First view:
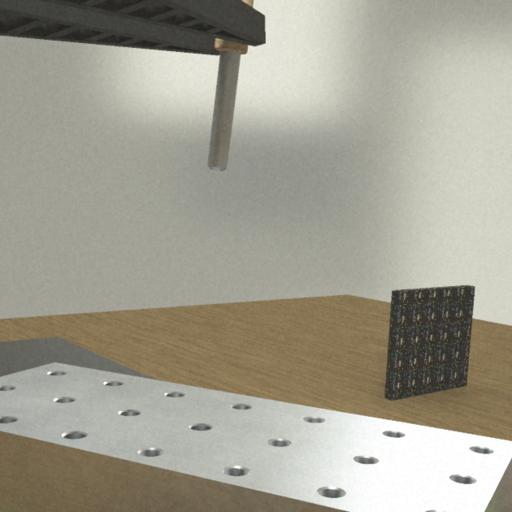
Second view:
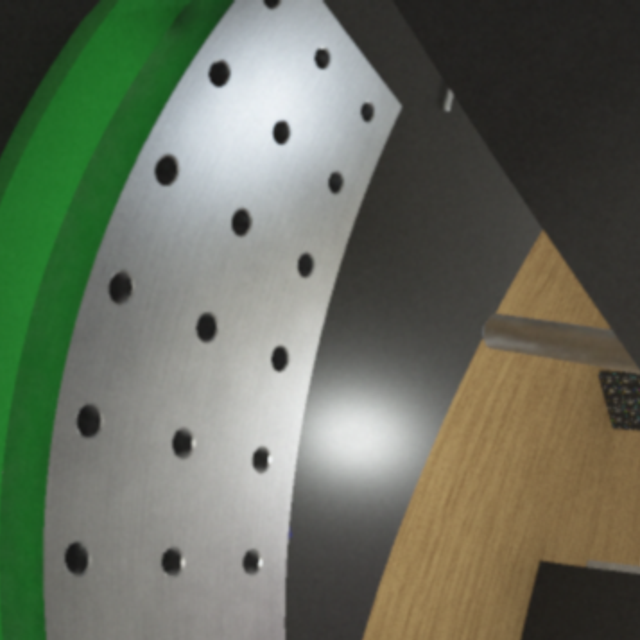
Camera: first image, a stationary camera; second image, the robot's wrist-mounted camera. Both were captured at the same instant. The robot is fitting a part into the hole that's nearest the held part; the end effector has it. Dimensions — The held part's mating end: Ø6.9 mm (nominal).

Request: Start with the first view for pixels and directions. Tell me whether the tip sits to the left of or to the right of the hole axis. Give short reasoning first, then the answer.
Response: Tip at (216, 170), hole at (200, 427)
Gap along the axis ≈ 89.5 mm
Pushed straight in, it lands at (209, 421)
Its miss has a component of 7.9 px to the right
Scale that way ≈ 2.81 px/mm
Offset = 7.9 / 2.81 = 2.8 mm
So: Right
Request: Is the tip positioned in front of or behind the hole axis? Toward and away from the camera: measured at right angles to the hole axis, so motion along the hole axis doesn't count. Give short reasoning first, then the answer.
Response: The first view: tip at (216, 170), hole at (200, 427)
The second view: tip at (488, 330), hole at (207, 327)
Let g be the gap along the axis, d the offset away from the first view's camera, and s the offset to the right in the first view
s ≈ 2.8 mm
In the first view it looks 87.1 mm out along the axis: 0.95 g + 0.31 d = 87.1
In the second view it looks 53.7 mm out along the axis: 0.54 g + 0.83 d + 0.15 s = 53.7
Solving: g = 89.8 mm, d = 5.8 mm
So: Behind
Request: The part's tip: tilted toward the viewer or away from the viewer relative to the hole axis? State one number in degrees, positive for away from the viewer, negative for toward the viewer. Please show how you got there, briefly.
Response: If it were straight, the part would be seen about 91° from end-on
It's seen about 86° from end-on
Its back end leans 91 - 86 = 5° toward the viewer, so its tip points away from the viewer
So: 5
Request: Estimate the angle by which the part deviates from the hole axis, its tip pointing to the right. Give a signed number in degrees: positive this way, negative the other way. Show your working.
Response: Tip at (216, 170)
30 mm back along its center line: (227, 79)
If it were straight, that would be at (219, 79)
The difference has a component of 7.7 px to the right
At about 3.0 px/mm, that's 7.7 / 3.0 = 2.6 mm
Its back end leans asin(2.6 / 30) = 5° that way, so its tip points to the left
So: -5
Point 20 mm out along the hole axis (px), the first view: (202, 371)
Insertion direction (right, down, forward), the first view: [-0.04, 0.99, 0.16]
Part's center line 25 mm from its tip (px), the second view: (605, 348)
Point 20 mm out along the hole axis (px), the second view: (246, 325)
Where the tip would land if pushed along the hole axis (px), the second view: (225, 332)
